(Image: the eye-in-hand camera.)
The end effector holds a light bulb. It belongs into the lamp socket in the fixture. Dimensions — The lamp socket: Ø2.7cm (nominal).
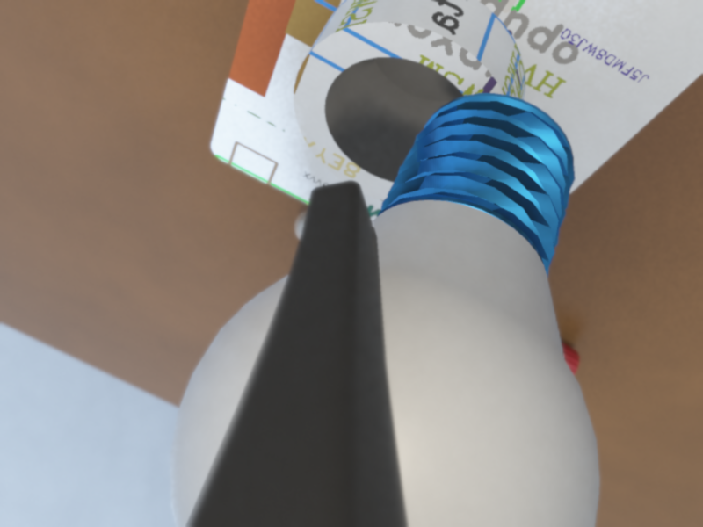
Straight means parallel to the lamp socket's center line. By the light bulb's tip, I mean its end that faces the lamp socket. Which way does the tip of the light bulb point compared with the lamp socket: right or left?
Right
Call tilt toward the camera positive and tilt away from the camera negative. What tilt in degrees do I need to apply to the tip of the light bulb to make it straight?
+2°
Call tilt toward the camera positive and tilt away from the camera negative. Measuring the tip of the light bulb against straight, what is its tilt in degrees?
-2°
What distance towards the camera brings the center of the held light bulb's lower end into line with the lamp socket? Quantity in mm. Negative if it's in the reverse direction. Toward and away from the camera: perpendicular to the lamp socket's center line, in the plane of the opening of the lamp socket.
-3
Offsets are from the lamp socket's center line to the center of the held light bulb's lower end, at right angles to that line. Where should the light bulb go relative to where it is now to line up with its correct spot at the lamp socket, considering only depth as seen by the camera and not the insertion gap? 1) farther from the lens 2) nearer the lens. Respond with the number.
1
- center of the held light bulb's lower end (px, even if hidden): (494,157)
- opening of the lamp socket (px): (398,126)
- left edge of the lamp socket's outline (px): (325,102)
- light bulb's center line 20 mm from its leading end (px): (462,242)
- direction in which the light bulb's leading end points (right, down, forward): [0.37, -0.71, 0.60]
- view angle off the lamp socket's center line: 41 degrees
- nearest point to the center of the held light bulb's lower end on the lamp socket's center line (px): (393,138)
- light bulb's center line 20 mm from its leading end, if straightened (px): (469,248)
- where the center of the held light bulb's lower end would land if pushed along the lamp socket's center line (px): (497,145)
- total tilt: 4 degrees
